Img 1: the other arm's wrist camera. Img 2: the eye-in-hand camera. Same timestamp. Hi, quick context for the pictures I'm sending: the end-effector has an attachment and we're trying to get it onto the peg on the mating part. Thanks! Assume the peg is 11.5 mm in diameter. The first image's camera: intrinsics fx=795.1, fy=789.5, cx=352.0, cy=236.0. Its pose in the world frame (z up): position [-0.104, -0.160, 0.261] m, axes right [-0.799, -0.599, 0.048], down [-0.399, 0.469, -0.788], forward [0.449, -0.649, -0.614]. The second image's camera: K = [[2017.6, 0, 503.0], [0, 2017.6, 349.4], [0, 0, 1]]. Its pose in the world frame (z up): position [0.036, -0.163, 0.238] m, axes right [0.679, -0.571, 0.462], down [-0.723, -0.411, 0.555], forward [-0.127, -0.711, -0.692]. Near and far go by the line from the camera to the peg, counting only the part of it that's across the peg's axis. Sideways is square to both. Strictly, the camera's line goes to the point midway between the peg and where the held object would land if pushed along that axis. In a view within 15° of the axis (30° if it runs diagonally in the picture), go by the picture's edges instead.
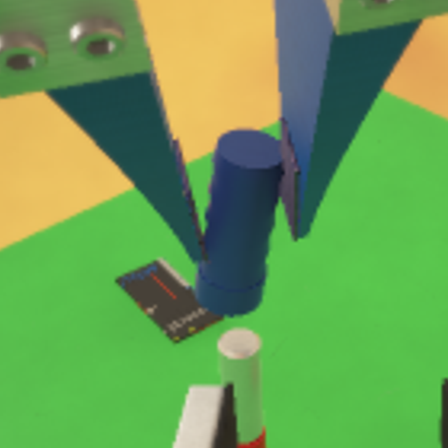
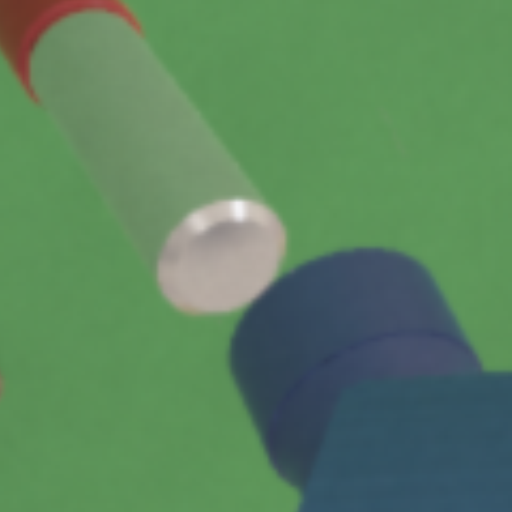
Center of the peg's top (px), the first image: [239, 340]
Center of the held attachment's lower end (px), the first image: [228, 292]
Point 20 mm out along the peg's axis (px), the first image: [236, 284]
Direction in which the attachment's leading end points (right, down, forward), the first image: [-0.21, 0.75, 0.63]
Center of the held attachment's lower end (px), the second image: [334, 329]
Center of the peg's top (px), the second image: [227, 266]
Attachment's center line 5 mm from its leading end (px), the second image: [356, 373]
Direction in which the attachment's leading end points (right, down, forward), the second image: [-0.39, -0.68, 0.61]
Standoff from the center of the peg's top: 14.1 mm
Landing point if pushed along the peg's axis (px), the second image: [266, 237]
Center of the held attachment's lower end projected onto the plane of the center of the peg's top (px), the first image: [231, 331]
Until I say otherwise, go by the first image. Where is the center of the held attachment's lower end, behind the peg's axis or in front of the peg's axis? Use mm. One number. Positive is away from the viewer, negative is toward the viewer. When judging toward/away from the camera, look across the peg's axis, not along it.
3.5
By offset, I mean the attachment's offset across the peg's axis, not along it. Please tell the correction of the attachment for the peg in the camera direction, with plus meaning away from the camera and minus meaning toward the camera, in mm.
-3.5 mm
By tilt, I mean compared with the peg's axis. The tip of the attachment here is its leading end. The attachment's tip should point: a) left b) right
b
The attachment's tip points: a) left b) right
a
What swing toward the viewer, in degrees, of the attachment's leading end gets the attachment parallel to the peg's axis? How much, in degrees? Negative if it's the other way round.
4
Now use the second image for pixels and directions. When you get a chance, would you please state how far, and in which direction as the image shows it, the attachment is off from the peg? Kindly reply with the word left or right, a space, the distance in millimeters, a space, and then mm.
right 4.0 mm
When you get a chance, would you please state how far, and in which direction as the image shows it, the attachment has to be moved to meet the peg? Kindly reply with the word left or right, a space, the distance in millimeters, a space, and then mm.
left 4.0 mm
